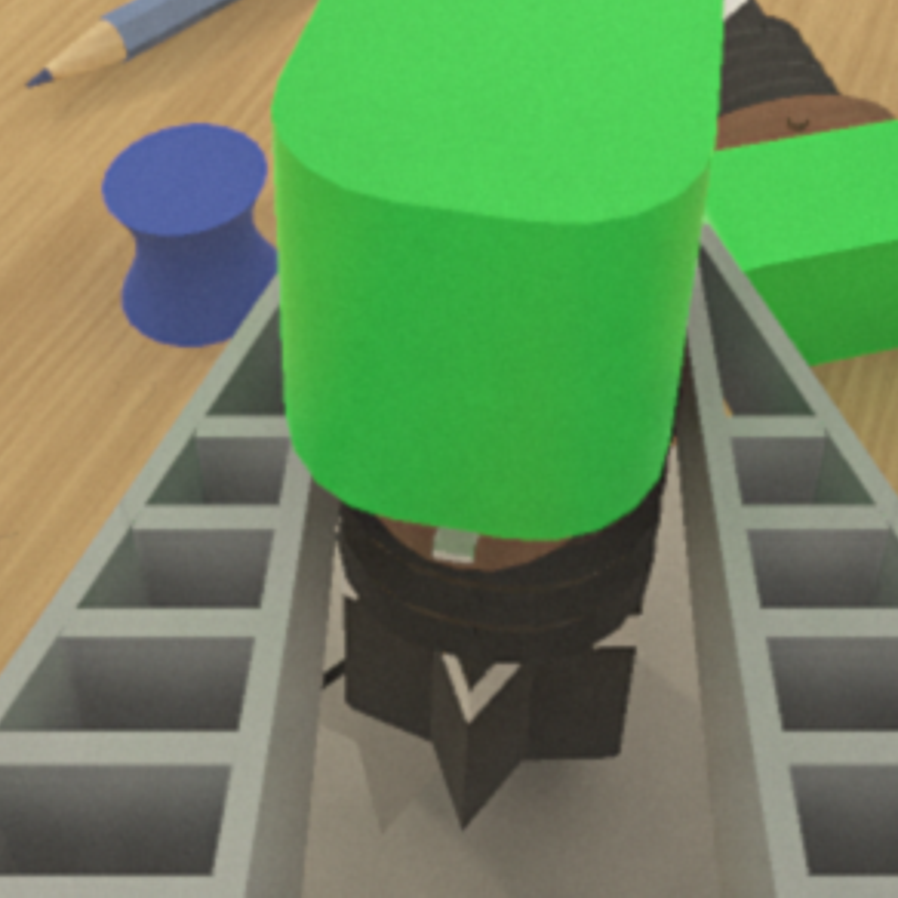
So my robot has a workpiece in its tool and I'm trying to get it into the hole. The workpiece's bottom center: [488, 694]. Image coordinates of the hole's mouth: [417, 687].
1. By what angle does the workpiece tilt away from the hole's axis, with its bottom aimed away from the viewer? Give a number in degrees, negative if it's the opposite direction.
-3
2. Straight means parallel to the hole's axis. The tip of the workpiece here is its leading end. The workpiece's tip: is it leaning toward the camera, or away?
toward
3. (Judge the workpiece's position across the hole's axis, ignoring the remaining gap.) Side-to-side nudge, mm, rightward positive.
-7.0 mm
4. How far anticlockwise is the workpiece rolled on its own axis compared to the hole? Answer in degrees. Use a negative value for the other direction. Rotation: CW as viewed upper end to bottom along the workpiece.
1
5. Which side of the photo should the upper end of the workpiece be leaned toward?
The left.
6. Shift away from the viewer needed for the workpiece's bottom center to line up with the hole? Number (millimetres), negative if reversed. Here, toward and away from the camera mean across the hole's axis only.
2.8
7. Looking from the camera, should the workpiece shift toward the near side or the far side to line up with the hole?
Far side
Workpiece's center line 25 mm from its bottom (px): [499, 528]
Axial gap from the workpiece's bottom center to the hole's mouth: 2.8 mm
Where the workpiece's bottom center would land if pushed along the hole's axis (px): [488, 709]
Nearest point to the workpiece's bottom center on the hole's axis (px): [416, 672]
